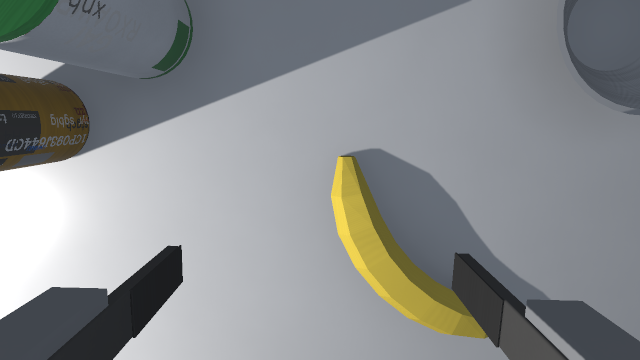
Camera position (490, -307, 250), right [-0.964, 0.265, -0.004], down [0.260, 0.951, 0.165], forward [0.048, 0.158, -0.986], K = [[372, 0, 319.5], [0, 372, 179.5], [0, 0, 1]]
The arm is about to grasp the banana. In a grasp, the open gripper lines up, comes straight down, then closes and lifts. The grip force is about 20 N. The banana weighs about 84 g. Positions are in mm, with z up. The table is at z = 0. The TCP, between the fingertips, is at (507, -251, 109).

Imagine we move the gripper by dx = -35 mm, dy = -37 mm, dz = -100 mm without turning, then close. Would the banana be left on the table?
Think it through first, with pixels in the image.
Open fingertips: (273, 137) and (440, 141)
Their height above the table: 9 mm
Way in: clear.
Between the pads: nothing. They close 4 mm to the side of it.
Answer: Yes

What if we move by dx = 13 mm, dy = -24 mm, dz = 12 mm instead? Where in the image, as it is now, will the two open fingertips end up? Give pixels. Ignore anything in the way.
(115, 224) and (416, 232)

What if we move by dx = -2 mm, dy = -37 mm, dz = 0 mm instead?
(156, 172) and (438, 180)

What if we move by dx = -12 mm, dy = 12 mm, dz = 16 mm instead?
(208, 303) and (506, 311)

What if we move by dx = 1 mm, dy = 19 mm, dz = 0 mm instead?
(195, 305) and (460, 312)
